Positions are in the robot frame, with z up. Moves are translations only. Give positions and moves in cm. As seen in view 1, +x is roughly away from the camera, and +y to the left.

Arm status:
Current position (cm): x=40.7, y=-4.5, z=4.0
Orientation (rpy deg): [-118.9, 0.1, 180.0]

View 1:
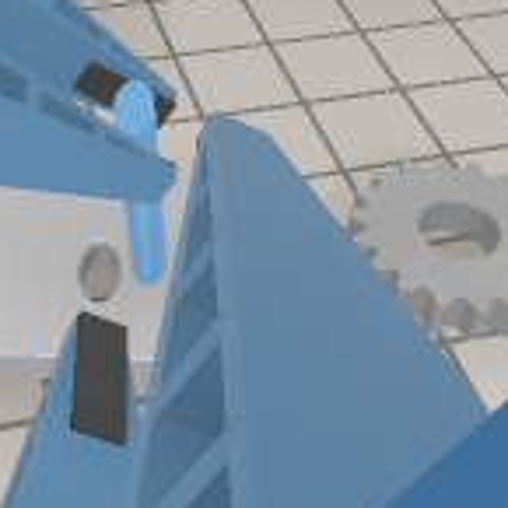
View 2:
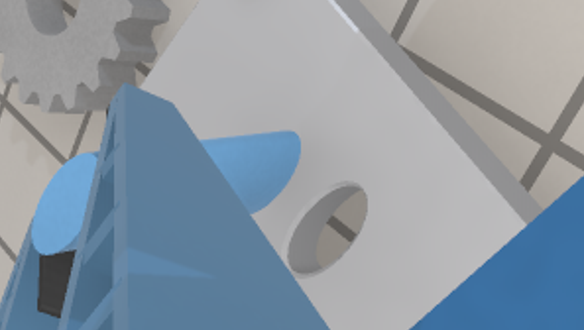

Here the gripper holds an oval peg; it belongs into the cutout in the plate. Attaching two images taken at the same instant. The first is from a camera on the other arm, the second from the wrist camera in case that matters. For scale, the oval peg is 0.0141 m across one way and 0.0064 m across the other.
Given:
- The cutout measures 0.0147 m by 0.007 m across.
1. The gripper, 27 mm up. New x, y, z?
x=40.7, y=-4.5, z=6.7
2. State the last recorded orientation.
[-118.9, 0.1, 180.0]
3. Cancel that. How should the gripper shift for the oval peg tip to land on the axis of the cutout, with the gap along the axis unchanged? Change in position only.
x=0.1, y=0.9, z=0.0
